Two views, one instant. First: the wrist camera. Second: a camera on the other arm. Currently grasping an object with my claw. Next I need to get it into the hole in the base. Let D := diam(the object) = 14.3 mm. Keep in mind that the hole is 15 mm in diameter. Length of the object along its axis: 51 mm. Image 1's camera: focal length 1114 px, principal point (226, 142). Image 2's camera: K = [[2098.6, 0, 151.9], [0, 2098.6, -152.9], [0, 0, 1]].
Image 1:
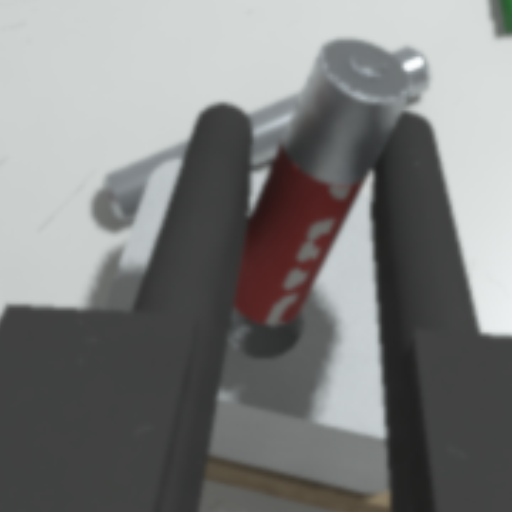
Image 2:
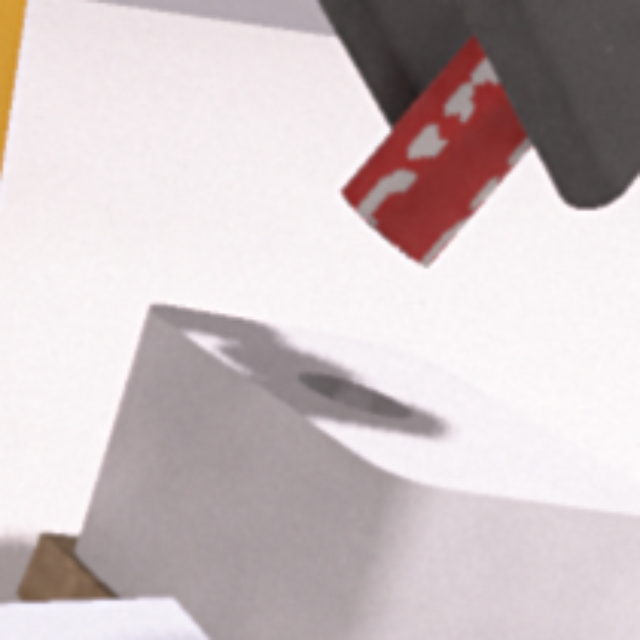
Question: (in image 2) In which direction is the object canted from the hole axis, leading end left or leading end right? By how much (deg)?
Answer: left, 23°

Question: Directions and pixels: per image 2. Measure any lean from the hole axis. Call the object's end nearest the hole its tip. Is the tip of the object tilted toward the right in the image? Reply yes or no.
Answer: no

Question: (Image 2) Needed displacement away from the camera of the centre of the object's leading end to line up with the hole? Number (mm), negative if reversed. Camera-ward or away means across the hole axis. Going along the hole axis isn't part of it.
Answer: +3.4

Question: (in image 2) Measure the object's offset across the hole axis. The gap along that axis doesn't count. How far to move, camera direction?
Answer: 3.4 mm away from the camera.

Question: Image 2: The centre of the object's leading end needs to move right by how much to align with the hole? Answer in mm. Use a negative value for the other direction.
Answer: +2.6

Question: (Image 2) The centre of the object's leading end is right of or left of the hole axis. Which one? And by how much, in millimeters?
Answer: left, 2.6 mm
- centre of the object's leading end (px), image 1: (262, 292)
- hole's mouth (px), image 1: (263, 321)
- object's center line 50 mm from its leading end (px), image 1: (366, 67)
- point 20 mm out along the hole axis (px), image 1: (262, 272)
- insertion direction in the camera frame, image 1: [0.04, 0.56, 0.83]
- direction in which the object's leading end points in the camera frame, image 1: [-0.27, 0.72, 0.63]
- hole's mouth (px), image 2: (355, 395)
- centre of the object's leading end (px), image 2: (382, 230)
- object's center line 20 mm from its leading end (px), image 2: (487, 108)
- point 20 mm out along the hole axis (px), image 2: (401, 241)
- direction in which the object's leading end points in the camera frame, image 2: [-0.65, 0.76, 0.04]
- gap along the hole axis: 21.0 mm
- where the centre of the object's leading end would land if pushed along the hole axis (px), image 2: (333, 393)
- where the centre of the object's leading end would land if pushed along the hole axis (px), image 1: (263, 342)
